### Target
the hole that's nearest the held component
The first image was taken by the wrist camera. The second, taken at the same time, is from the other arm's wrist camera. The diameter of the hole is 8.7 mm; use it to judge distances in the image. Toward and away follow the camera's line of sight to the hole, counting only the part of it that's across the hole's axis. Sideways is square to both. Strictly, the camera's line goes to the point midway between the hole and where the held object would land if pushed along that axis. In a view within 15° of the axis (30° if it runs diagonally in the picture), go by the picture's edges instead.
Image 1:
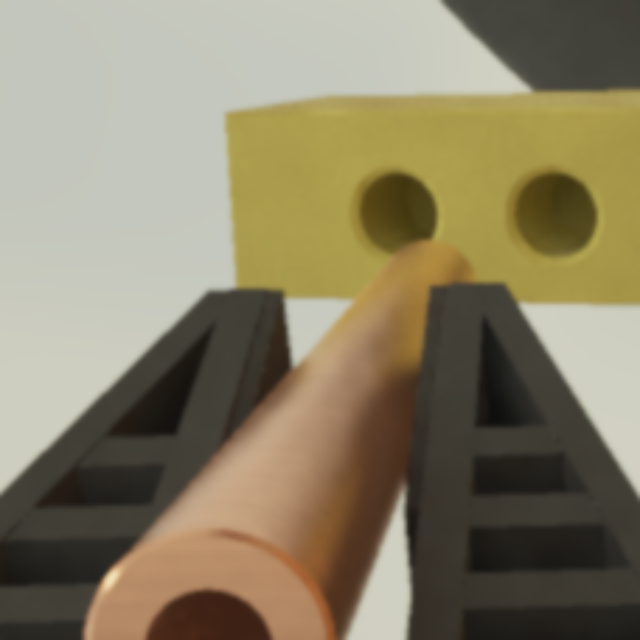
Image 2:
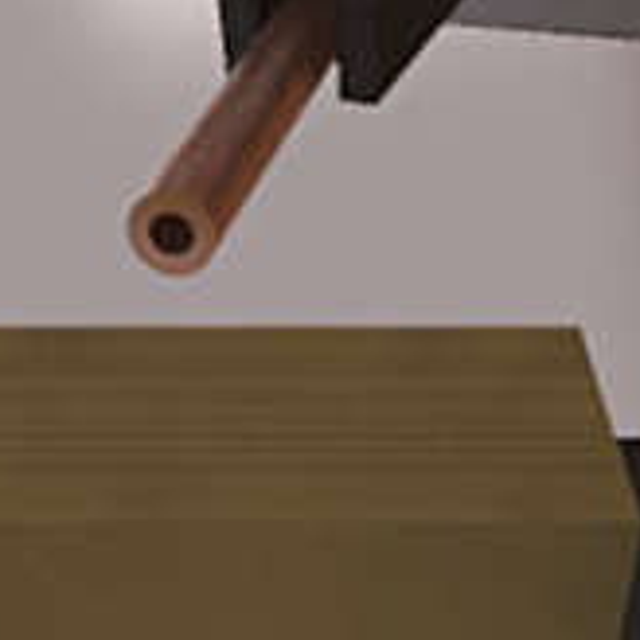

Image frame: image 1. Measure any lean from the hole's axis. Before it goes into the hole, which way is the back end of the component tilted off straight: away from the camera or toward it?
The back end is tilted 17° toward the camera.

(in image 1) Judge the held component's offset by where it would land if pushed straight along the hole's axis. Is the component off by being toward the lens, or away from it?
Away from the lens, 4.3 mm.
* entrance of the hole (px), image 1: [553, 216]
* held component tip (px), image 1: [429, 287]
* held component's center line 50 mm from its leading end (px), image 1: [355, 409]
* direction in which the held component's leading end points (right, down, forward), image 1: [-0.03, -0.10, 0.99]
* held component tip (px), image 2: [171, 234]
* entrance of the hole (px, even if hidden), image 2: [217, 419]
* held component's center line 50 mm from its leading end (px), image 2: [309, 29]
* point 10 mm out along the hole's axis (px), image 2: [214, 349]
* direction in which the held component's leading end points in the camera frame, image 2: [-0.30, 0.58, -0.76]
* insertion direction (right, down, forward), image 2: [0.00, 0.64, -0.77]
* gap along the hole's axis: 24.0 mm
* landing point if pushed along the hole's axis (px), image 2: [172, 389]
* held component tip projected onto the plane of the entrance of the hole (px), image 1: [520, 244]
